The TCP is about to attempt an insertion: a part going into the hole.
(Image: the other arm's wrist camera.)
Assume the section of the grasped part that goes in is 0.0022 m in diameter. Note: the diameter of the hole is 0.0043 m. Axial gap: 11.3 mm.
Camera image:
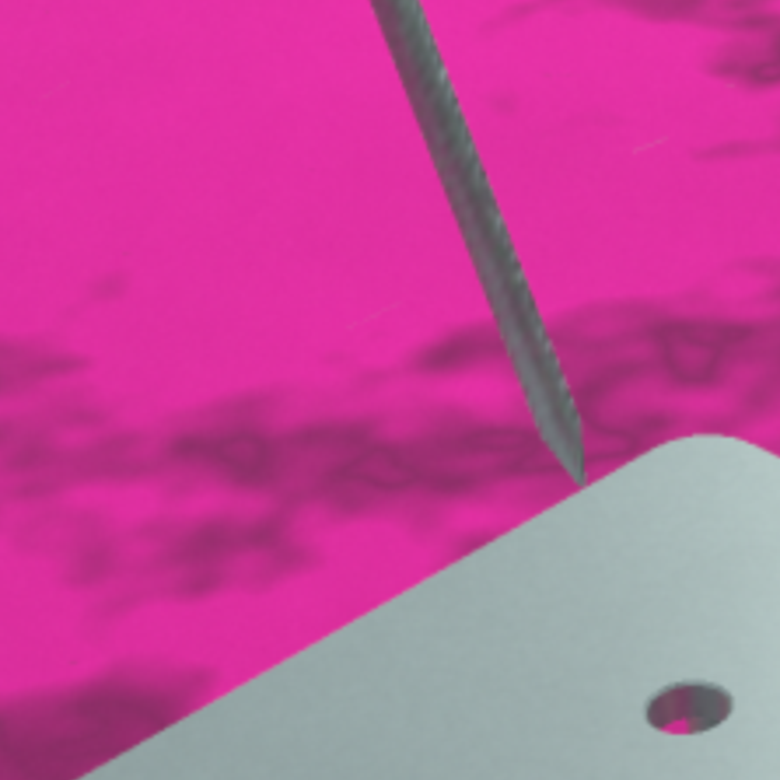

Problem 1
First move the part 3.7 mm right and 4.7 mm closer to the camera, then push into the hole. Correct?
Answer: Not yet. Swing the part's top 12° right and 8° closer to the camera, pivoting on its lower end. Then make that move, and guide it straight in.
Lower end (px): (582, 485)
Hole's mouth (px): (688, 707)
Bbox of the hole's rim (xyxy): [646, 682, 729, 732]
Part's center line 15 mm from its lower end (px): (478, 218)
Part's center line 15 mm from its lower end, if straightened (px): (543, 222)
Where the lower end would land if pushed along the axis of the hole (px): (609, 665)
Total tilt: 14°
